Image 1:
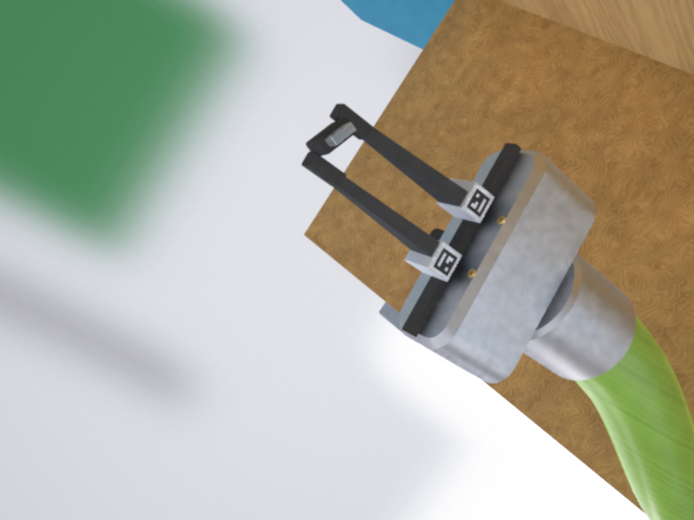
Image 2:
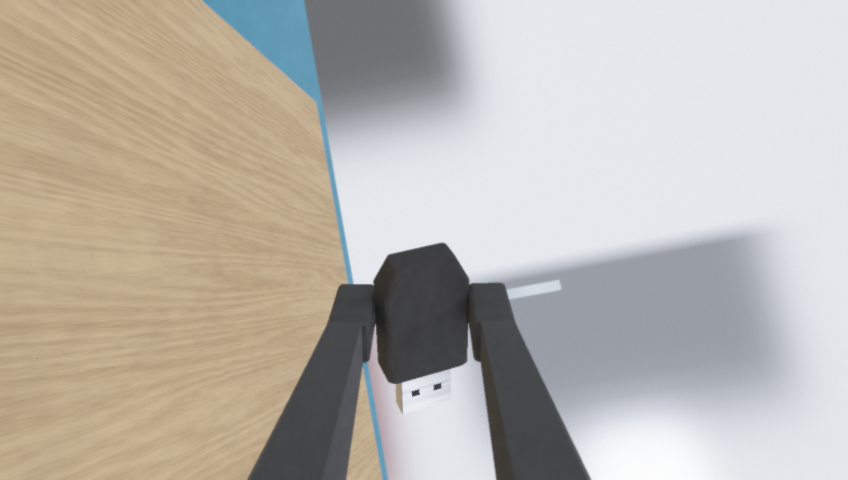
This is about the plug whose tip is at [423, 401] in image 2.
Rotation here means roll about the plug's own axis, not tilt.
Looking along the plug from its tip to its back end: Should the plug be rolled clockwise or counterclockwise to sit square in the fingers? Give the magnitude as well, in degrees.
22° counterclockwise
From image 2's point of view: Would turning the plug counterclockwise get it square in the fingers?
no
